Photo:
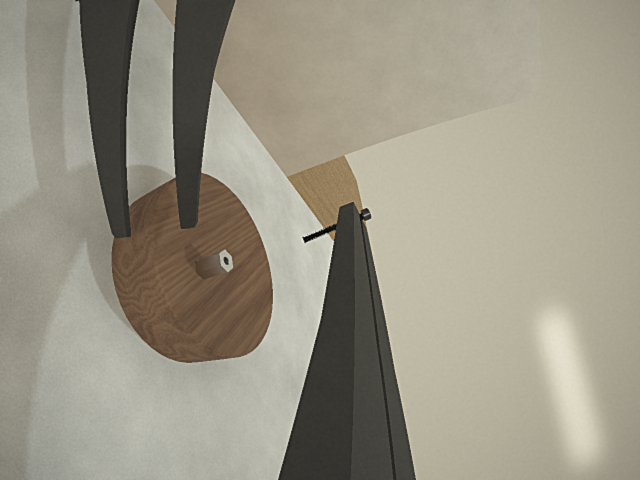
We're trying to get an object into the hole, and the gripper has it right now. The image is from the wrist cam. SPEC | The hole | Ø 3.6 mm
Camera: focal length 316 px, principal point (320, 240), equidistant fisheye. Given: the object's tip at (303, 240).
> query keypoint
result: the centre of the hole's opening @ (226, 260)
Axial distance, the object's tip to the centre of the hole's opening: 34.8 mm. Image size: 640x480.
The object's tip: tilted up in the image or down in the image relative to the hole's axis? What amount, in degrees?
4.7 degrees down
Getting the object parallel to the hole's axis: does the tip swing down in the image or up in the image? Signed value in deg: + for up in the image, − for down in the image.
4.7
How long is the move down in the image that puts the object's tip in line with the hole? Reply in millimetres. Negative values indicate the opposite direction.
-1.7
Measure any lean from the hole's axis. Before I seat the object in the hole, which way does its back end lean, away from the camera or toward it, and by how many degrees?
Away from the camera, by 17.2 degrees.
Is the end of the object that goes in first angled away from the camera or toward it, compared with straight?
toward
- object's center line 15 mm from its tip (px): (339, 225)
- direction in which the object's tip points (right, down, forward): [-0.92, 0.38, -0.01]
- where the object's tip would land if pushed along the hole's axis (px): (229, 263)
